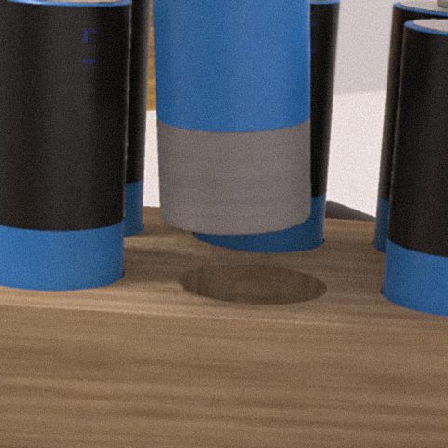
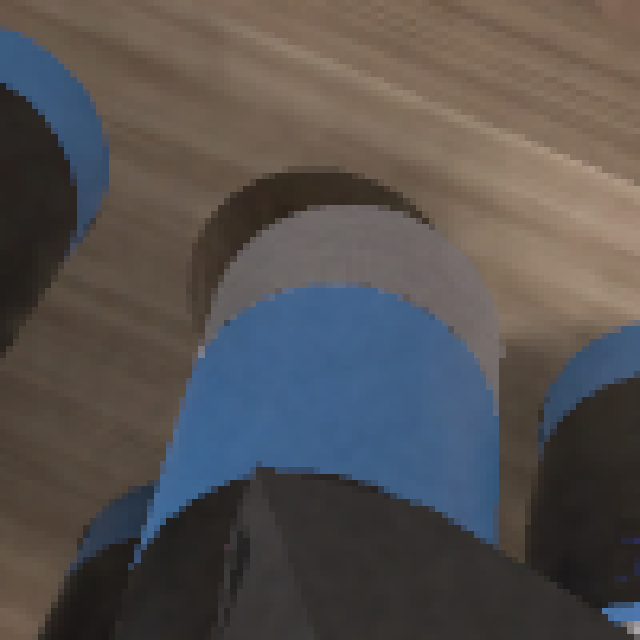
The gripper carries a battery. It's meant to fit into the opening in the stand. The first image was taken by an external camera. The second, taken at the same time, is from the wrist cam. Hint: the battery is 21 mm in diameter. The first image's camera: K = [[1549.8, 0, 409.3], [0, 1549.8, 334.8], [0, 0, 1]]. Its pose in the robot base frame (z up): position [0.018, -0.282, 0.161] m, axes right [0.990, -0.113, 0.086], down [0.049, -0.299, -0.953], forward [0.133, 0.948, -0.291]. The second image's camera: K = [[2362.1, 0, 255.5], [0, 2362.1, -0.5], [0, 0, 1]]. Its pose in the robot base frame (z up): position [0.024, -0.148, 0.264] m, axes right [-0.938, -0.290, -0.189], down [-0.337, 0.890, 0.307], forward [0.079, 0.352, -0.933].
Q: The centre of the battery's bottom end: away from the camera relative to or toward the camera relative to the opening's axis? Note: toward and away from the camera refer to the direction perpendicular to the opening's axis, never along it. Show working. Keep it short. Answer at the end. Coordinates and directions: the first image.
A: The first image: tip at (235, 215), opening at (253, 283)
The second image: tip at (354, 337), opening at (323, 298)
Let g be the gap along the axis, d the offset away from the first image's camera, and s the offset to the right in the first image
s ≈ -3.1 mm
In the first image it looks 9.4 mm out along the axis: 0.96 g + 0.27 d = 9.4
In the second image it looks 1.8 mm out along the axis: 0.45 g + 0.89 d = 1.8
Solving: g = 10.8 mm, d = -3.4 mm
Final answer: toward
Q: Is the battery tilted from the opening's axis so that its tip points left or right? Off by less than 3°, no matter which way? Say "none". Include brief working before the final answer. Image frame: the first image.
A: Tip at (235, 215)
20 mm back along its center line: (232, 73)
If it were straight, that would be at (243, 73)
The difference has a component of 10.6 px left
At about 7.39 px/mm, that's 10.6 / 7.39 = 1.4 mm
Its rear end leans asin(1.4 / 20) = 4° that way, so its tip points right
Final answer: right
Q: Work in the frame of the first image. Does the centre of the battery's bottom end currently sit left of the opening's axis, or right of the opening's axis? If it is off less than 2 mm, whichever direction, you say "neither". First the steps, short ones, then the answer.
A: Tip at (235, 215), opening at (253, 283)
Gap along the axis ≈ 10.6 mm
Pushed straight in, it lands at (231, 288)
Its miss has a component of 21.4 px left
Scale that way ≈ 7.01 px/mm
Offset = 21.4 / 7.01 = 3.1 mm
Final answer: left
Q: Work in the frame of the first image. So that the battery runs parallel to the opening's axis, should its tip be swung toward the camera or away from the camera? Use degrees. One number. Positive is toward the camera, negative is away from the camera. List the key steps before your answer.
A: If it were straight, the battery would be seen about 77° from end-on
It's seen about 75° from end-on
Its rear end leans 77 - 75 = 2° toward the camera, so its tip points away from the camera
Final answer: 2
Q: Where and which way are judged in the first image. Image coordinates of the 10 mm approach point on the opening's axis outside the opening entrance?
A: (257, 216)
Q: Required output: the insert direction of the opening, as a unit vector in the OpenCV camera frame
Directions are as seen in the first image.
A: [-0.09, 0.95, 0.29]
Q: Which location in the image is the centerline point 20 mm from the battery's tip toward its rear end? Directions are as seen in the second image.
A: (333, 471)
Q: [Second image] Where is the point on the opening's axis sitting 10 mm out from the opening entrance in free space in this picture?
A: (301, 356)
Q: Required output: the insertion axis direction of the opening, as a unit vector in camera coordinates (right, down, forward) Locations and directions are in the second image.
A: [0.19, -0.31, 0.93]
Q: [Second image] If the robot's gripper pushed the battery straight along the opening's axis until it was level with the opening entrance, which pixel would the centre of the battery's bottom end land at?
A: (375, 275)
